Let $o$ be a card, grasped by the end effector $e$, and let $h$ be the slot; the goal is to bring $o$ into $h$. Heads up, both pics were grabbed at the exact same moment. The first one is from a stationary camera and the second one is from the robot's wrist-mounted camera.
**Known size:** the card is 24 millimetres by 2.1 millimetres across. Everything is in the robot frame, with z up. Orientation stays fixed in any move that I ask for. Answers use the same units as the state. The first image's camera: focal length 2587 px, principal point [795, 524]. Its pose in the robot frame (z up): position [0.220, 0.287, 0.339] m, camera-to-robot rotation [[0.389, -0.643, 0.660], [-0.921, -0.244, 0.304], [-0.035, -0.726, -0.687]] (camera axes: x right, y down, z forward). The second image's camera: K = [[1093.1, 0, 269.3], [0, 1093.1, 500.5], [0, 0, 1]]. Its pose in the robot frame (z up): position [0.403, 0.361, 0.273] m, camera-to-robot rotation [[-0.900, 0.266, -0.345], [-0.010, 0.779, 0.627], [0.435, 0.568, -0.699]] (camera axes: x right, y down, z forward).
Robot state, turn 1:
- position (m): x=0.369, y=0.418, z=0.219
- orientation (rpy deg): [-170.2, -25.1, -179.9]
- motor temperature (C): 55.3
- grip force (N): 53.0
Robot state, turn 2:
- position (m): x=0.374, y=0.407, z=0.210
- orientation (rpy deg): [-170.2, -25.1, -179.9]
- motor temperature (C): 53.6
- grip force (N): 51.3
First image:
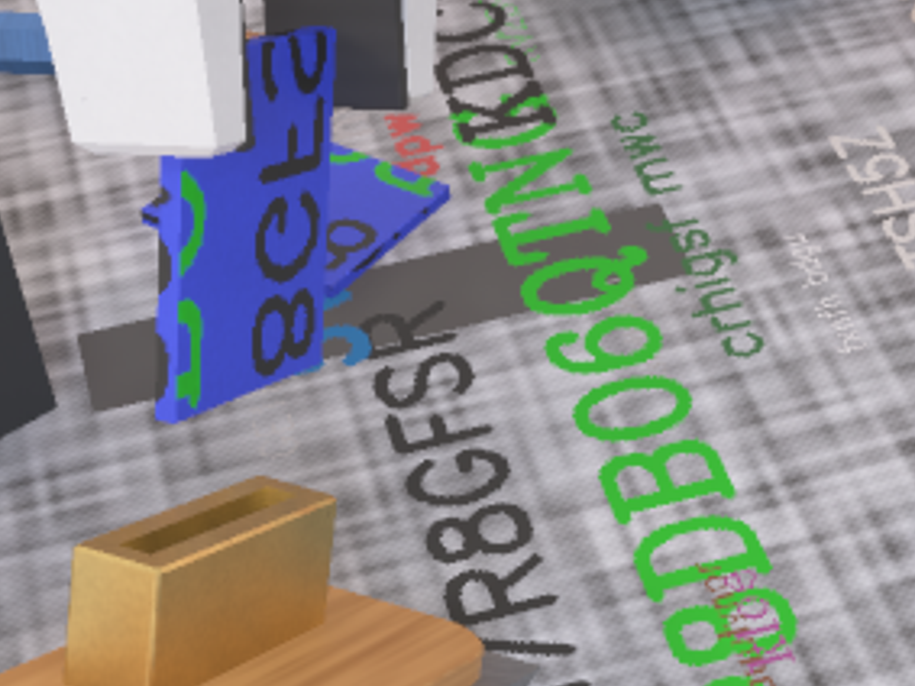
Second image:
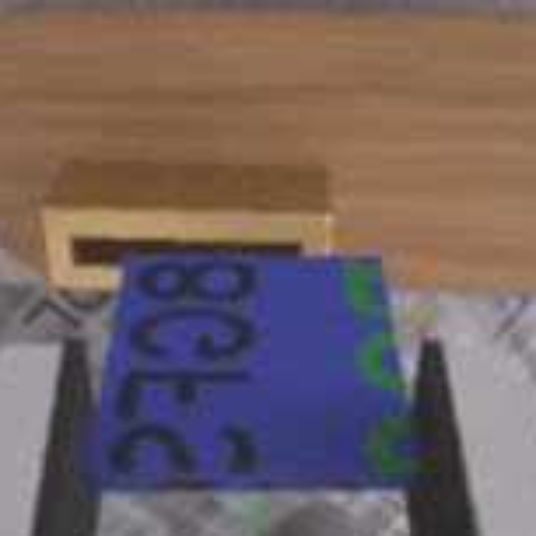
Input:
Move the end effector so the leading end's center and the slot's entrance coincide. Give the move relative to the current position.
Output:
x=0.000, y=0.007, z=-0.018

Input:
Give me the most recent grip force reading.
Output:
51.3 N
